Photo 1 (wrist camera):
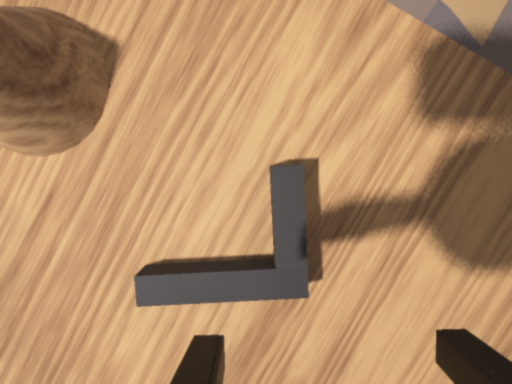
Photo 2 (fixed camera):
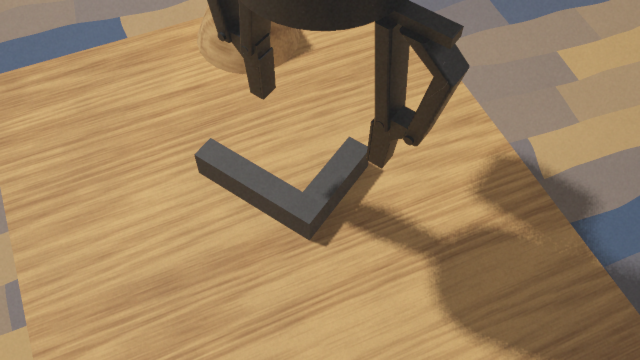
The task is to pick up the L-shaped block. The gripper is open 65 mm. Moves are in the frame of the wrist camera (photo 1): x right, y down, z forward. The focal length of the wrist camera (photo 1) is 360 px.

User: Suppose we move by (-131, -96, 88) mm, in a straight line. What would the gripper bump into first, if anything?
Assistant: The cone

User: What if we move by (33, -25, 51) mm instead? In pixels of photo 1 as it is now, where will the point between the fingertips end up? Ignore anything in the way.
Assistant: (379, 243)

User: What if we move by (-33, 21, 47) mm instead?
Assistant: (231, 350)
